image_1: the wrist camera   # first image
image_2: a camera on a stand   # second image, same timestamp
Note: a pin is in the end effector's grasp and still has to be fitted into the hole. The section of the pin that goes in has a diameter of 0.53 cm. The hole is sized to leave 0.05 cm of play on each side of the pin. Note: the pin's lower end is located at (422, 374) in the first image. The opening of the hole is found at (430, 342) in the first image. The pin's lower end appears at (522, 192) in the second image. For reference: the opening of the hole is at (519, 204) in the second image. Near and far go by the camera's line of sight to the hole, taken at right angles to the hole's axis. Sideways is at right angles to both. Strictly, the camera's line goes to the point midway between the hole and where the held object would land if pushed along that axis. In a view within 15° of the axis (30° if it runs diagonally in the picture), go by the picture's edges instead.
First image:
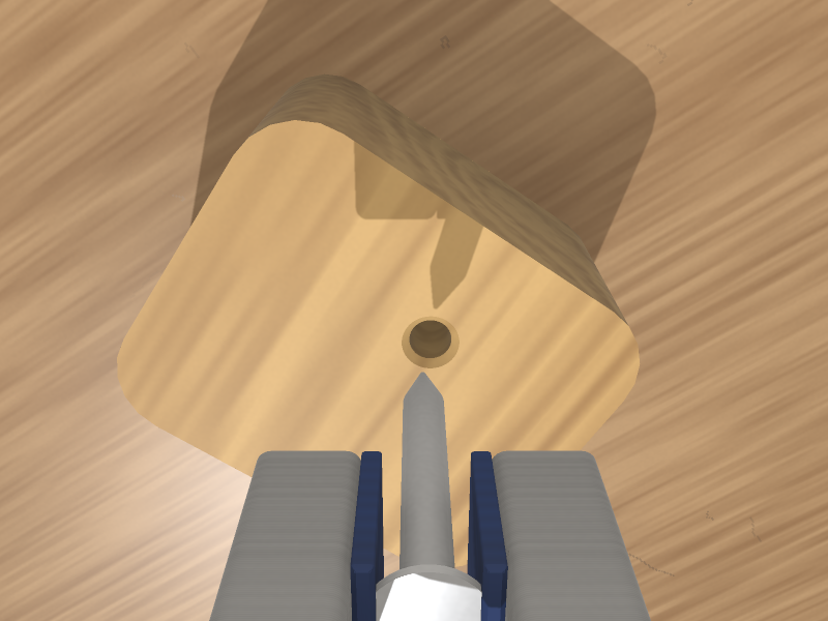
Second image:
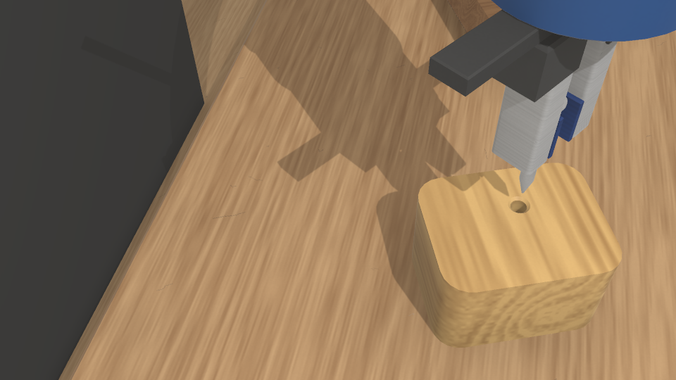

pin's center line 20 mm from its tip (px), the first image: (424, 455)
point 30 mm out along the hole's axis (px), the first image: (435, 456)
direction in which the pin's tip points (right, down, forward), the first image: [0.00, -0.40, 0.92]
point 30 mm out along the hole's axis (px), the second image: (534, 150)
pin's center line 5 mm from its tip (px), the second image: (525, 183)
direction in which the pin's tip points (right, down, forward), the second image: [0.02, 0.65, 0.76]
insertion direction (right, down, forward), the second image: [0.02, 0.65, 0.76]
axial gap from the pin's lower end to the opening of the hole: 8.8 mm
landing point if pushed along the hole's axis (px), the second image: (518, 207)
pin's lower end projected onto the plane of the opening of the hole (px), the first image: (422, 346)
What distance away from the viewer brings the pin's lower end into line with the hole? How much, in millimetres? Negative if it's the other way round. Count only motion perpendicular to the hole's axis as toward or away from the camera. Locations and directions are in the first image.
-0.6
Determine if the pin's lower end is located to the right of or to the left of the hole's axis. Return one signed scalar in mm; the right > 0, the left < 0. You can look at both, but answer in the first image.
-1.2
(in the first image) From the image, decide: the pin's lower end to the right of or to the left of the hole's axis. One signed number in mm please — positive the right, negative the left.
-1.2
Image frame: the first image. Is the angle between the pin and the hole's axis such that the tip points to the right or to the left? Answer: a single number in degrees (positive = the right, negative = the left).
0
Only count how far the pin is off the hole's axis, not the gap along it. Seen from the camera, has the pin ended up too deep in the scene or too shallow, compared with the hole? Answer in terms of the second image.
Too shallow
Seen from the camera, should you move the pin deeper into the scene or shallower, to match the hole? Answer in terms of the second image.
Deeper
